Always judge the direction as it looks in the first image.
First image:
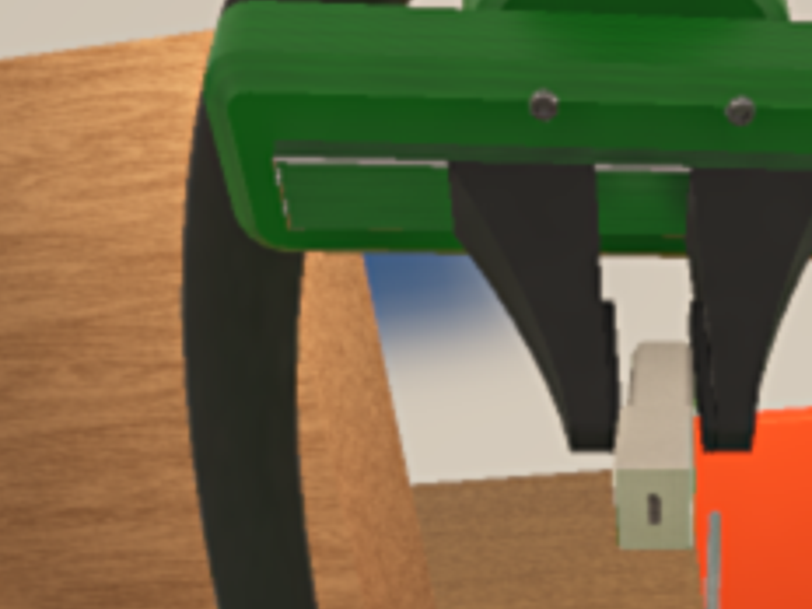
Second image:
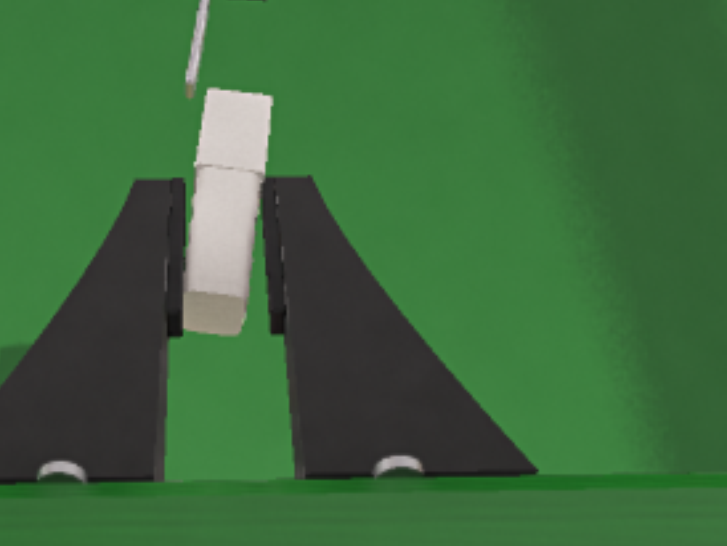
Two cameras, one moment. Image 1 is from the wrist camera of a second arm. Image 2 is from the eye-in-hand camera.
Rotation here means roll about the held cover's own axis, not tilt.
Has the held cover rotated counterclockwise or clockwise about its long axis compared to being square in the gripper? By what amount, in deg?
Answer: Counterclockwise, 5 deg
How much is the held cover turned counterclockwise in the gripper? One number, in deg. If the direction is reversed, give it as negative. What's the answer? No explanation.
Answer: 5
